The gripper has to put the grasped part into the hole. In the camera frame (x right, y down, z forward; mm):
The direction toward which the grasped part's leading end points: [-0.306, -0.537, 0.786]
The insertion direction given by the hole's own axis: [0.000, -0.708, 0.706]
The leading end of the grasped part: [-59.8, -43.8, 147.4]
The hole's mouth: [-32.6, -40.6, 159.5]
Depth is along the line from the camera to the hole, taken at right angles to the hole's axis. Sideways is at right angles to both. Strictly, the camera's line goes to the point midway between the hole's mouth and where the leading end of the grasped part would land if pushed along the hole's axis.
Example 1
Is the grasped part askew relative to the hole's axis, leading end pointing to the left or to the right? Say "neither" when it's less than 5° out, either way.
Left
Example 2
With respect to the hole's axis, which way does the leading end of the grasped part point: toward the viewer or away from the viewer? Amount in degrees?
Away, 18°
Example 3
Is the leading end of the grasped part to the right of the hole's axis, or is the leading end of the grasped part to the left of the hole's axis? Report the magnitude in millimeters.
Left, 28.9 mm
